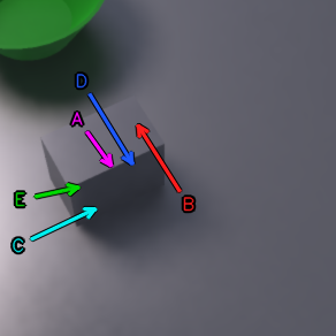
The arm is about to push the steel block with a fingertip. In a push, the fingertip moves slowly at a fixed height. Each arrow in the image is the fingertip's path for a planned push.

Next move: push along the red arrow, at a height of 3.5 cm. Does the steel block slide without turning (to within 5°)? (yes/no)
no

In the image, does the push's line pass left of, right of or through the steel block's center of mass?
Right of it

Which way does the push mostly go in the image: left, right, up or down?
up
